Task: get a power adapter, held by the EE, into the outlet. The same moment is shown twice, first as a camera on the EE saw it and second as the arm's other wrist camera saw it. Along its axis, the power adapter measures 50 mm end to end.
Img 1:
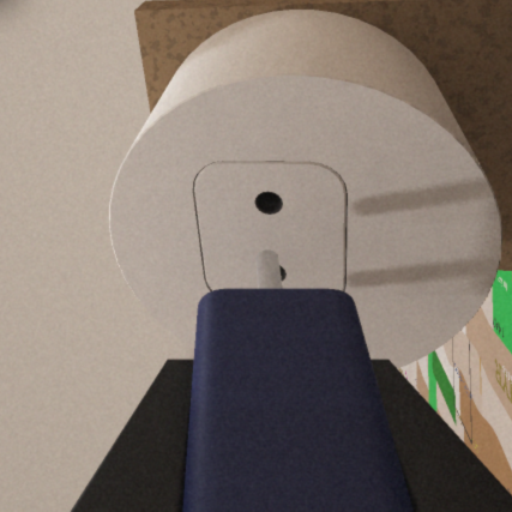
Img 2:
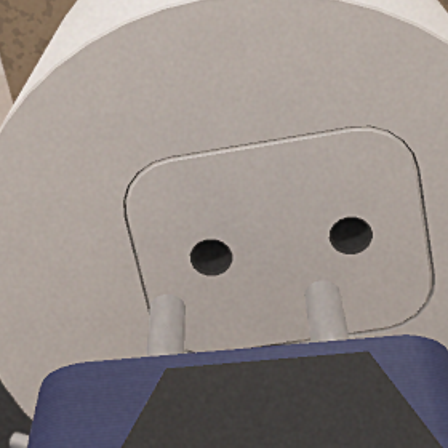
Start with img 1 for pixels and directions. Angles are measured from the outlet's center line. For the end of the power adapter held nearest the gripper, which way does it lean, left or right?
right

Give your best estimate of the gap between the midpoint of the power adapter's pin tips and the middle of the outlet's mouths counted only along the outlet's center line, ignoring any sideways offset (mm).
10 mm

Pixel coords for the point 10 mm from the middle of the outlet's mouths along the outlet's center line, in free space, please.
(267, 274)

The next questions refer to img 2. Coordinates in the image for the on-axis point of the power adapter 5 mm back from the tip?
(246, 330)

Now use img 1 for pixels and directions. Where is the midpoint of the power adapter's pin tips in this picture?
(265, 293)

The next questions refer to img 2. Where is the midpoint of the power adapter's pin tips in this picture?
(244, 297)

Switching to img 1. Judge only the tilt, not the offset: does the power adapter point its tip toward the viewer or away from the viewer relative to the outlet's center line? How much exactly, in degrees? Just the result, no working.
Away, 1 deg

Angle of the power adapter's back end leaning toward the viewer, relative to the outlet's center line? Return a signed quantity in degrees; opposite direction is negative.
+1

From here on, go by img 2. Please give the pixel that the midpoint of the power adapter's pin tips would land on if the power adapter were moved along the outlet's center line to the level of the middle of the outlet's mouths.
(243, 248)

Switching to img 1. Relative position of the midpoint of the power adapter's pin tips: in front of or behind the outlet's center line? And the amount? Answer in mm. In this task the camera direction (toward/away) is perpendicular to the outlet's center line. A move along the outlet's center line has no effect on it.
Behind, 5 mm

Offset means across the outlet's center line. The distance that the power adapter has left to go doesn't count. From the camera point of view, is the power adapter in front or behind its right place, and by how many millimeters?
Behind, 5 mm

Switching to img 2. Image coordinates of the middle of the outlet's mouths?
(280, 246)

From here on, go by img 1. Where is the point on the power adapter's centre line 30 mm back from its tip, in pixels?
(278, 455)

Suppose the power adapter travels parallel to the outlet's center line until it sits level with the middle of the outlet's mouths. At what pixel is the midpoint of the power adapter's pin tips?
(269, 257)

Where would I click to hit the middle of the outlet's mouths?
(271, 239)

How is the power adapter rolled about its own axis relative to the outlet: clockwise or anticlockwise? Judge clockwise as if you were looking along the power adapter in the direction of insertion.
Clockwise

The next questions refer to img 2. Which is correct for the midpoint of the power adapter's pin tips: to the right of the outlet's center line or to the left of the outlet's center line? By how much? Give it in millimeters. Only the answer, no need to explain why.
Left, 5 mm

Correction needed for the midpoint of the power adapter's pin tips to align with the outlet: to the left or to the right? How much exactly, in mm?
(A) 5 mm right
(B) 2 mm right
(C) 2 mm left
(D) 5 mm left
A
